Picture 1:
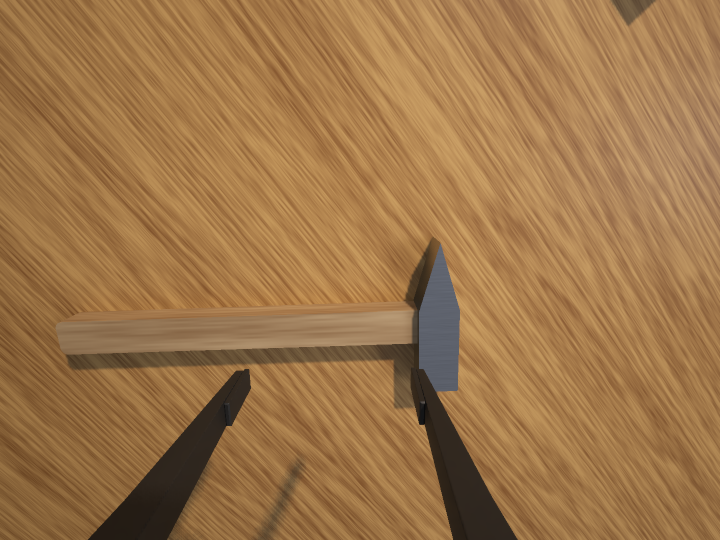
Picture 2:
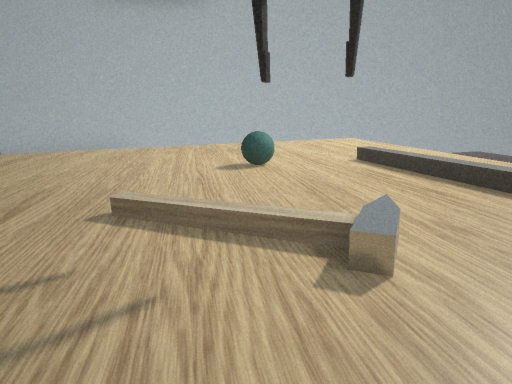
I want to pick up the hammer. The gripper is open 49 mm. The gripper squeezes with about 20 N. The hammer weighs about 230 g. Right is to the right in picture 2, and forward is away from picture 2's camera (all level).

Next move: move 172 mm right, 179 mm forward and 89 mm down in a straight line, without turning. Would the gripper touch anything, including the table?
Yes.
